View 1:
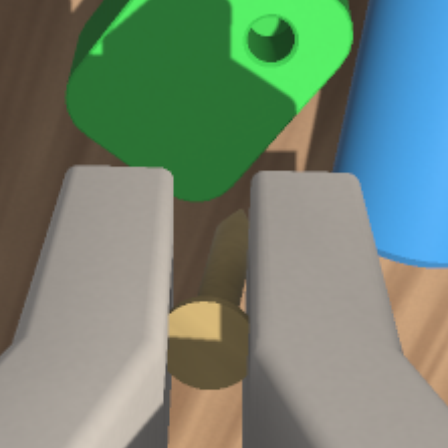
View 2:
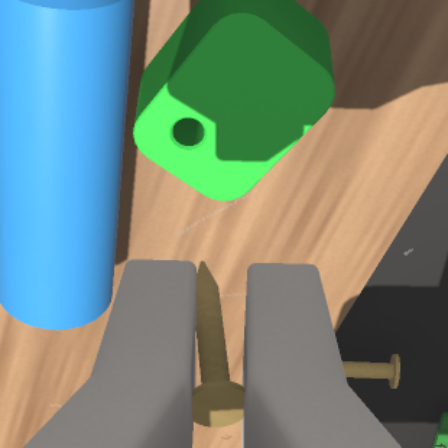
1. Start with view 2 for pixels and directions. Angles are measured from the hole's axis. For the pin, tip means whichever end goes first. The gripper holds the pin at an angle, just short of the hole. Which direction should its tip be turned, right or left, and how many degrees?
Right, 6 degrees
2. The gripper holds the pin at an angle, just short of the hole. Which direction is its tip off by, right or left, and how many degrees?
Left, 6 degrees
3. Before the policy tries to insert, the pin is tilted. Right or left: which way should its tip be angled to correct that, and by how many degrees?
Right, 6 degrees
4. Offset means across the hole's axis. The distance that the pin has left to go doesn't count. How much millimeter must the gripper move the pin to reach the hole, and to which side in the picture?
3.6 mm to the left
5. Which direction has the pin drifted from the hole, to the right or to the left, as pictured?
It has drifted to the right.
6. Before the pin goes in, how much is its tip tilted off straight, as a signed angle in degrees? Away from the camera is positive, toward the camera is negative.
-3°
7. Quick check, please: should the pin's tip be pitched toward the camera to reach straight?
No
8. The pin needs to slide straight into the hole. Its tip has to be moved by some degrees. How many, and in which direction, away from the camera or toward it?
3 degrees, away from the camera.
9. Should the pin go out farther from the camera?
Yes
